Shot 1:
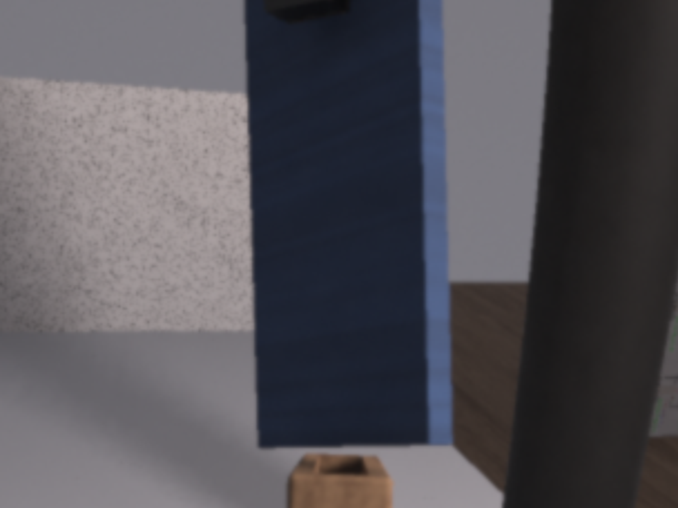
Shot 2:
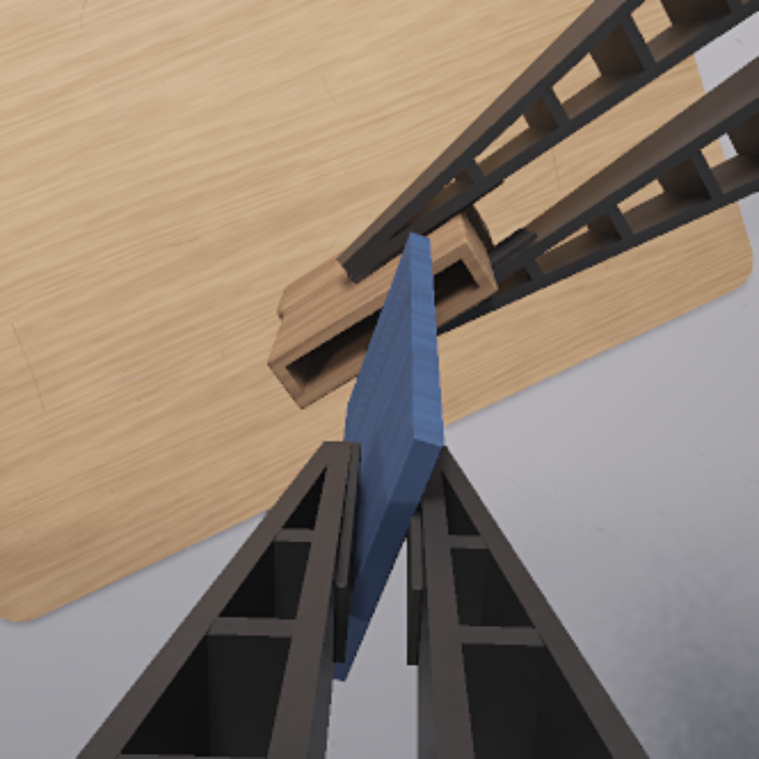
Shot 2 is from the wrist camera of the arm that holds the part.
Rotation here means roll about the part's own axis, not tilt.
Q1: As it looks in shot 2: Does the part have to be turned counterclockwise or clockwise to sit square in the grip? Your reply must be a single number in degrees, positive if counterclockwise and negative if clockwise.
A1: 17

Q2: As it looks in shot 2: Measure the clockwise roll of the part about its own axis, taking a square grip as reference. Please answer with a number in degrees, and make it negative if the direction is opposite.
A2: 17
